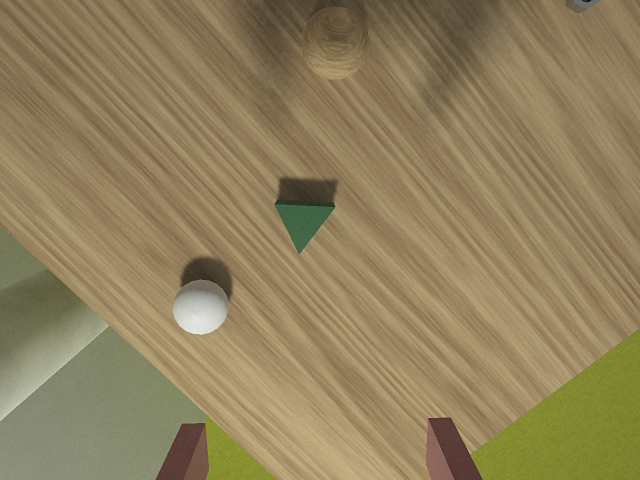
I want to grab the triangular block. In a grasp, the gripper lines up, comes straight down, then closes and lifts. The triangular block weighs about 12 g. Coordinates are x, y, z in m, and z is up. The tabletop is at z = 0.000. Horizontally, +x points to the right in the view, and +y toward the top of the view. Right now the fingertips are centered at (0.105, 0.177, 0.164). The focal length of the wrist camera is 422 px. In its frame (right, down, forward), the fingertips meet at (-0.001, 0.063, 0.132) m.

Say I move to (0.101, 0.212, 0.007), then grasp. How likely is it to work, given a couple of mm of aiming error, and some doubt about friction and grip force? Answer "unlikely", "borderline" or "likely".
borderline

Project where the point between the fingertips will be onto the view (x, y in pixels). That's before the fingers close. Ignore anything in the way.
(308, 232)

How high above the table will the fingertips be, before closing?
0.007 m

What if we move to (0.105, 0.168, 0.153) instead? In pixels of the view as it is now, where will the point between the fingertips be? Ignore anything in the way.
(316, 443)

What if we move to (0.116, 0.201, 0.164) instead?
(354, 372)

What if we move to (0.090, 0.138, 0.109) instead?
(282, 435)

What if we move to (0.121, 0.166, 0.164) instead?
(368, 471)

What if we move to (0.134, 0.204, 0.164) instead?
(413, 361)

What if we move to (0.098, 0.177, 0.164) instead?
(293, 442)

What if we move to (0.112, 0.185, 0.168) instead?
(341, 429)
